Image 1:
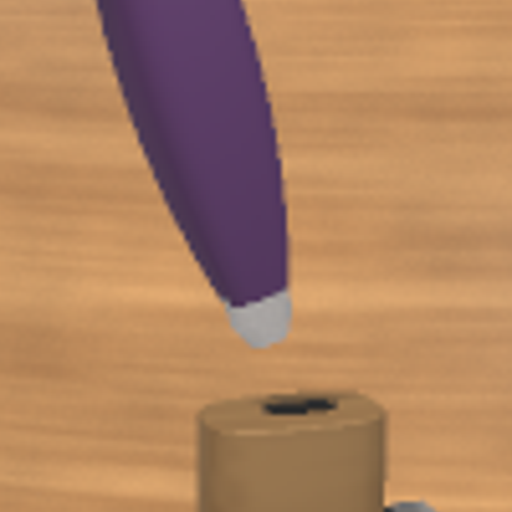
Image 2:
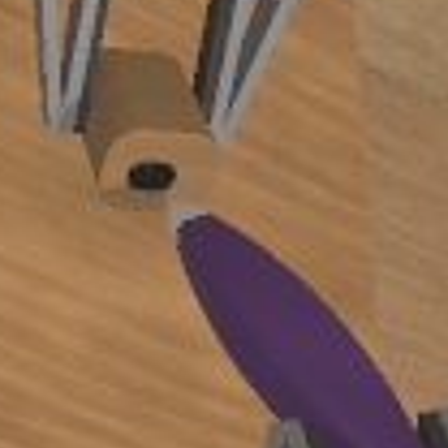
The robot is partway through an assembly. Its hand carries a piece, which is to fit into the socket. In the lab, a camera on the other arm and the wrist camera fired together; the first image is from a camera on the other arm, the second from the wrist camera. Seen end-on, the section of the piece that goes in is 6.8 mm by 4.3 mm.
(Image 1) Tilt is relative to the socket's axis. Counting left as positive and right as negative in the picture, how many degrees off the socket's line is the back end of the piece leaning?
14.9°
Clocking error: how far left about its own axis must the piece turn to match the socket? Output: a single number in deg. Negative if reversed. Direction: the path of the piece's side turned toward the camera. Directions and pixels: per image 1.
11.6
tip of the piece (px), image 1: [269, 341]
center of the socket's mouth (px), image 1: [300, 407]
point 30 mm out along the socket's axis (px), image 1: [296, 121]
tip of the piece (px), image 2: [178, 210]
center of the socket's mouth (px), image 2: [151, 176]
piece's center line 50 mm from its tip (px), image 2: [366, 437]
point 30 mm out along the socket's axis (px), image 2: [198, 302]
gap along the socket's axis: 7.1 mm
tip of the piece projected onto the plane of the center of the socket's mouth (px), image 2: [168, 183]
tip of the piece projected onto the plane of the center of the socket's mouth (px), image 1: [269, 407]
